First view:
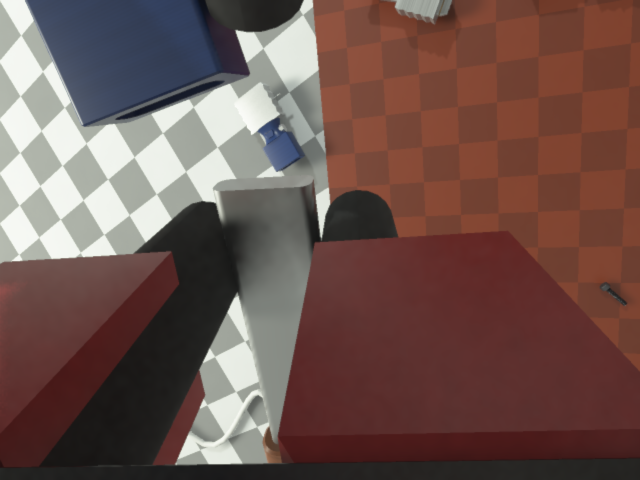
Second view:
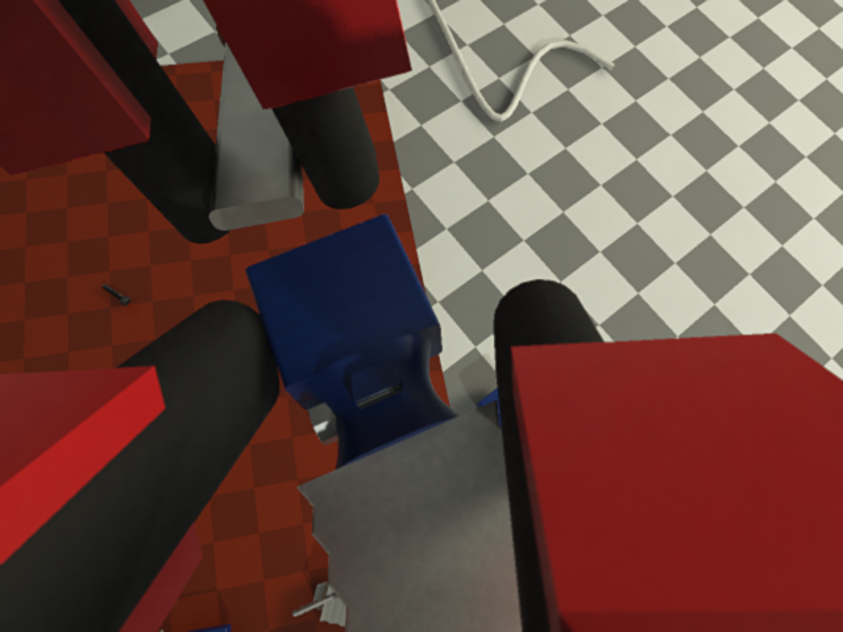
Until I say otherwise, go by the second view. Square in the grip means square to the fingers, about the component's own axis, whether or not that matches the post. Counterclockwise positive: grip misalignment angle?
-4°

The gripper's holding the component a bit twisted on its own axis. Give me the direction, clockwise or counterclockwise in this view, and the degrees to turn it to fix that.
Counterclockwise, 4°

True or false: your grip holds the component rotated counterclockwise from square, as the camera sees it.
False

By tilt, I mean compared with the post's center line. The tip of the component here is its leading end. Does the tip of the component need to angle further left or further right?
Further right

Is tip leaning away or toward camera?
toward

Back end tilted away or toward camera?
away

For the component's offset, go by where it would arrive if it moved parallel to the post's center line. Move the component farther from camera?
Yes

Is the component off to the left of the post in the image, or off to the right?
It's off to the right.
